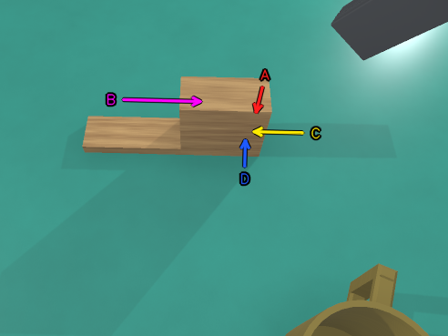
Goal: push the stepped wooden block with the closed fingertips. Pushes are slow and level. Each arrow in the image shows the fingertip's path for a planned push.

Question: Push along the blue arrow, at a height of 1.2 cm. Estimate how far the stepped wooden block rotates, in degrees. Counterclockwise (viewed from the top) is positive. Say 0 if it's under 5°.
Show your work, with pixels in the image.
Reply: The push goes from (244, 166) to (245, 140).
In the image, it goes mostly up.
The center of mass is at (208, 121). Projected to the push's height, it's at (207, 133).
The push's line passes right of the center of mass.
Pushing up, right of the center of mass, turns it counterclockwise.
Answer: 15
